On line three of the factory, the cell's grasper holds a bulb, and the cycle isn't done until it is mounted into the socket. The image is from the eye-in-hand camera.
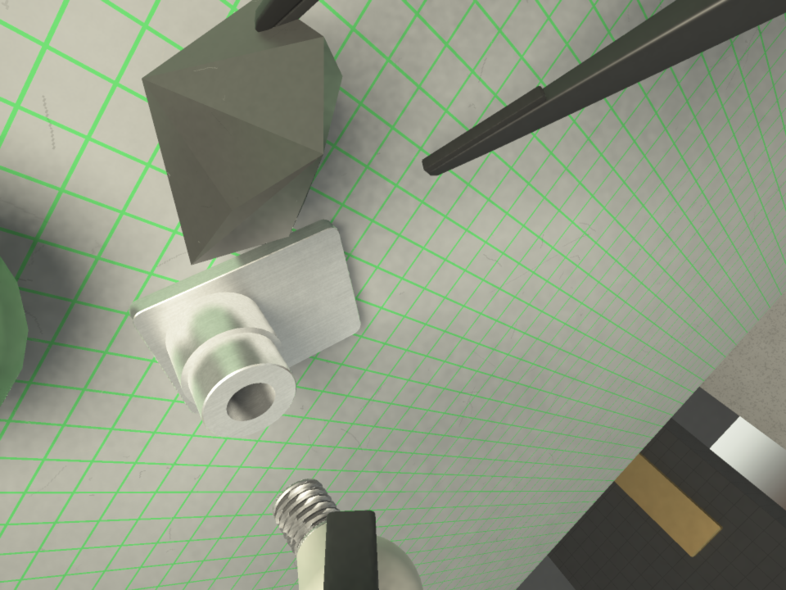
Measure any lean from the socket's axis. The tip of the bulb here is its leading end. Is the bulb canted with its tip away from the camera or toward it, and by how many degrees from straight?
Tip away from the camera, 3.4°
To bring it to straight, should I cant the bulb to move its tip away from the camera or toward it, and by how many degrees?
Tip toward the camera, 3.4°
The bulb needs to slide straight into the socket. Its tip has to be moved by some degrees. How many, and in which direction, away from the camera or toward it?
3.4 degrees, toward the camera.
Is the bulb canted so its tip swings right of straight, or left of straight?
Left
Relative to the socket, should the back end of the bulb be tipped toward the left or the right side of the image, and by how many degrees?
Toward the left side, 4.7 degrees
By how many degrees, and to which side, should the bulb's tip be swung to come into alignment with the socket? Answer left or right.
4.7 degrees, right
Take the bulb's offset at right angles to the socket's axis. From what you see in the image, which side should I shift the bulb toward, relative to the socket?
The right
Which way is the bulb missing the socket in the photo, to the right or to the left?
It's missing it to the left.
